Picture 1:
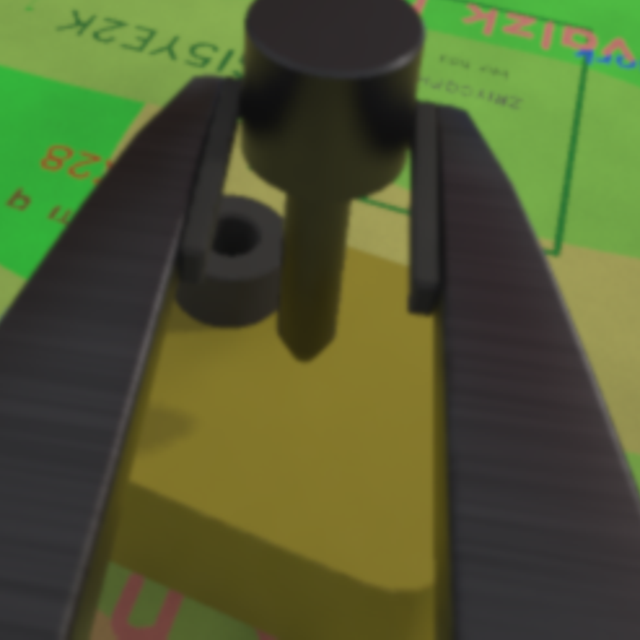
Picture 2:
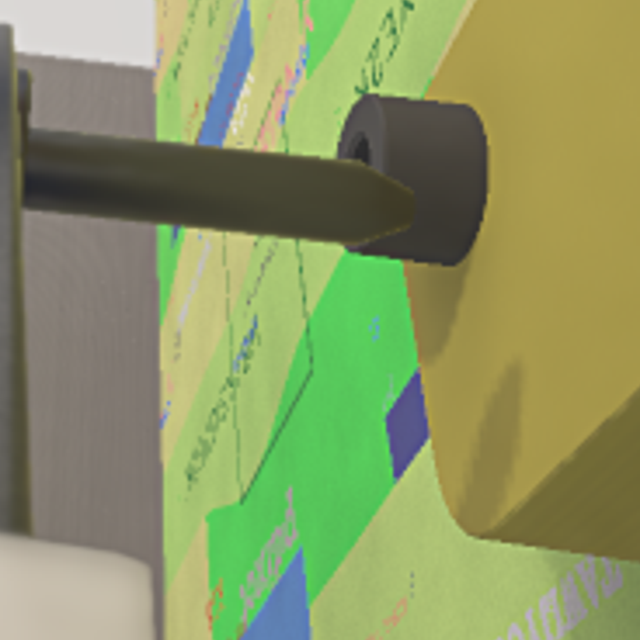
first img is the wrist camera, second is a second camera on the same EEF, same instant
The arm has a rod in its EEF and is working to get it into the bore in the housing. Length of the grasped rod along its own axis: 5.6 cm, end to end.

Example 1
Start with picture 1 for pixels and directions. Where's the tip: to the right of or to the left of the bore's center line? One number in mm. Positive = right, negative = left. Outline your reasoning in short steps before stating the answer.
Tip at (303, 351), bore at (231, 234)
Gap along the axis ≈ 2.8 mm
Pushed straight in, it lands at (302, 364)
Its miss has a component of 82.0 px right
Scale that way ≈ 6.66 px/mm
Offset = 82.0 / 6.66 = 12.3 mm
Answer: 12.3
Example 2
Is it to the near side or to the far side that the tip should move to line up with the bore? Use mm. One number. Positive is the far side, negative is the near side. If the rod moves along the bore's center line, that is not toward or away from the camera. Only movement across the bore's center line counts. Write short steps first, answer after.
Picture 1: tip at (303, 351), bore at (231, 234)
Picture 2: tip at (408, 209), bore at (356, 172)
Let g be the gap along the axis, d the offset away from picture 1's camera, and s the offset to the right in picture 1
s ≈ 12.3 mm
In picture 1 it looks -15.4 mm out along the axis: 0.7 g + 0.71 d - 0.04 s = -15.4
In picture 2 it looks -5.0 mm out along the axis: 0.96 g + 0.24 d - 0.16 s = -5.0
Solving: g = 2.8 mm, d = -23.7 mm
Answer: 23.7
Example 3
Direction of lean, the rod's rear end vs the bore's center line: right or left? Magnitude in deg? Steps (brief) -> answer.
Tip at (303, 351)
50 mm back along its center line: (331, 60)
If it were straight, that would be at (340, 60)
The difference has a component of 8.9 px left
At about 8.91 px/mm, that's 8.9 / 8.91 = 1.0 mm
Its rear end leans asin(1.0 / 50) = 1° that way, so its tip points right
Answer: Left, 1°
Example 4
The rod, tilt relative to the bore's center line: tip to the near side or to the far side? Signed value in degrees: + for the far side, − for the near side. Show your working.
If it were straight, the rod would be seen about 39° from end-on
It's seen about 39° from end-on
Its rear end leans 39 - 39 = 0°
Answer: 0
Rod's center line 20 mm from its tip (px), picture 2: (197, 186)
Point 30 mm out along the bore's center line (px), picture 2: (100, 141)
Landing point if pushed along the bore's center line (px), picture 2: (438, 212)
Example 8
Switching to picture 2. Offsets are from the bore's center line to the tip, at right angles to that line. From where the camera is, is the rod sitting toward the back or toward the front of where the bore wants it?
front
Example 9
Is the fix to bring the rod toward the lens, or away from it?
Away from the lens, 26.6 mm.
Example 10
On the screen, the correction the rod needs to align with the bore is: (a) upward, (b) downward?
(a) upward
